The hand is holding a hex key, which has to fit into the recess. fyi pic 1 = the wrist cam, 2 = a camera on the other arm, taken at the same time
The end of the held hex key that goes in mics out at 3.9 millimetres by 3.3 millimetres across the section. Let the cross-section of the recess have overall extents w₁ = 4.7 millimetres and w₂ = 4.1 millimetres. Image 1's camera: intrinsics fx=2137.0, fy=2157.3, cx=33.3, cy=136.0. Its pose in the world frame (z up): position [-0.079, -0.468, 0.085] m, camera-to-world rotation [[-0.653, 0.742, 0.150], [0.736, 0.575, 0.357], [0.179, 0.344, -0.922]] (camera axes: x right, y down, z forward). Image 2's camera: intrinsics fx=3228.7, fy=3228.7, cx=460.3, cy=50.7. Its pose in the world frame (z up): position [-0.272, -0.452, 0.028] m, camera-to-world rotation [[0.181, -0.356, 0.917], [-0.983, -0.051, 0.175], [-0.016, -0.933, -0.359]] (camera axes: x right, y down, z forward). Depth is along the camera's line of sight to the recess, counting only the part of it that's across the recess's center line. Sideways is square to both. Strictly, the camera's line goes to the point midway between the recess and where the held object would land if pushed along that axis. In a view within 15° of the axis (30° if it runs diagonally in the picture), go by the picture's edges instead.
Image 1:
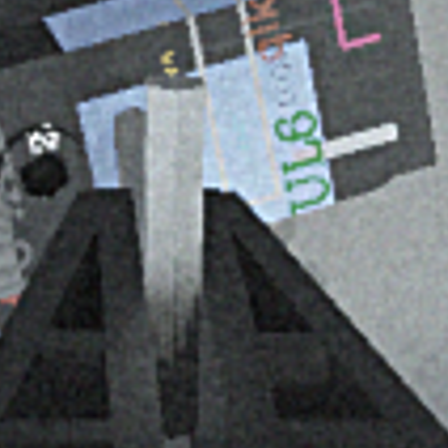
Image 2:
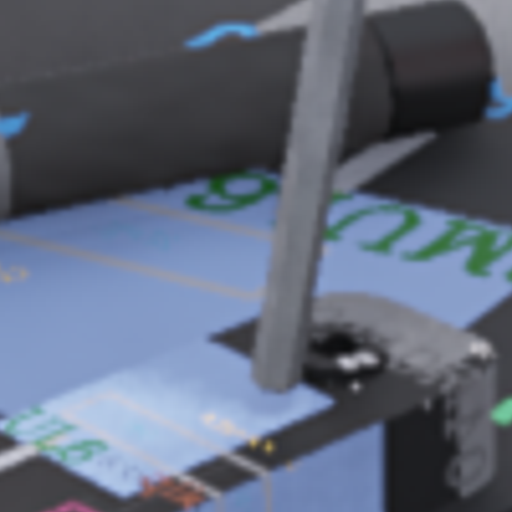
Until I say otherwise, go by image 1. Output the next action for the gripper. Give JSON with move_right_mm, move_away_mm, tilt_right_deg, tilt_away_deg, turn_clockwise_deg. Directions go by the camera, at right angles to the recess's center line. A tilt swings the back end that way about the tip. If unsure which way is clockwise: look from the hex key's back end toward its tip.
{"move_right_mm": -8.8, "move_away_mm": 0.0, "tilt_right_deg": 8, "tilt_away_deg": 8, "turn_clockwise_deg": -13}
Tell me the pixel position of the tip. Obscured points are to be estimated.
x=133, y=125
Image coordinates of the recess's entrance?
x=44, y=175
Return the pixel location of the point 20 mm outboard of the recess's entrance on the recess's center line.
x=91, y=268
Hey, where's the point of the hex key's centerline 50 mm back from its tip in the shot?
x=164, y=354
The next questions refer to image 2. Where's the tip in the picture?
x=274, y=384
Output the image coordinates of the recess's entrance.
x=335, y=345
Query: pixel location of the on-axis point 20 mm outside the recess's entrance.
x=328, y=108
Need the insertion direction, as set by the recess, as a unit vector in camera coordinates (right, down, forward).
[0.02, 0.93, 0.36]
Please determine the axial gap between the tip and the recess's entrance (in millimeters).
0.5 mm
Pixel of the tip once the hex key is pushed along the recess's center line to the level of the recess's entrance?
x=274, y=390
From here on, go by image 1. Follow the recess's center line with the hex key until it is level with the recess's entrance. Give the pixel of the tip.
x=132, y=123
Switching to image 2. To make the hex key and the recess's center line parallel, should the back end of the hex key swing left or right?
Left
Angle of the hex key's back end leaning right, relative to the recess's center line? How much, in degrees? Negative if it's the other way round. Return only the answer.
11
